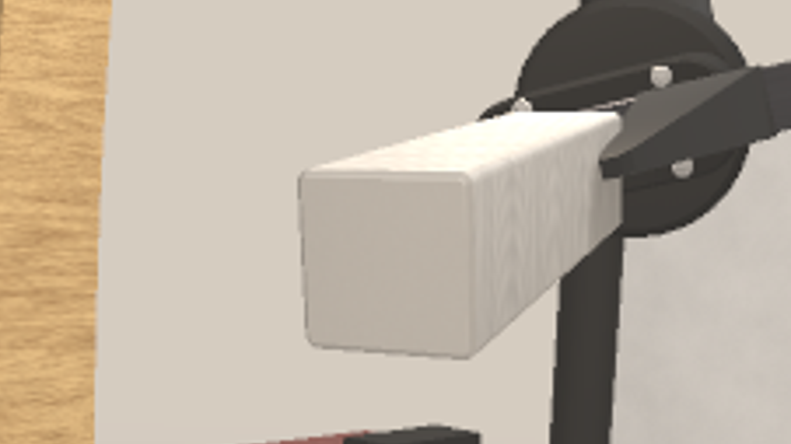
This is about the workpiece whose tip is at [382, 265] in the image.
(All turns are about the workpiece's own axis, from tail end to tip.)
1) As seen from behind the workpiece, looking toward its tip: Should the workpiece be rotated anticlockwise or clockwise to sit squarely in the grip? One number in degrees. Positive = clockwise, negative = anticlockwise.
14
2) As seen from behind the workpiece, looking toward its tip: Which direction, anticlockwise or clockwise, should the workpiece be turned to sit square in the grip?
Clockwise
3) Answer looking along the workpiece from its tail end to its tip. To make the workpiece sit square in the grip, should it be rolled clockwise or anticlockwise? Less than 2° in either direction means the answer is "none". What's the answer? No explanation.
Clockwise
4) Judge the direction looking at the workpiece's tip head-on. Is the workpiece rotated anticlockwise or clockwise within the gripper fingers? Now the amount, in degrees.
Clockwise, 14°
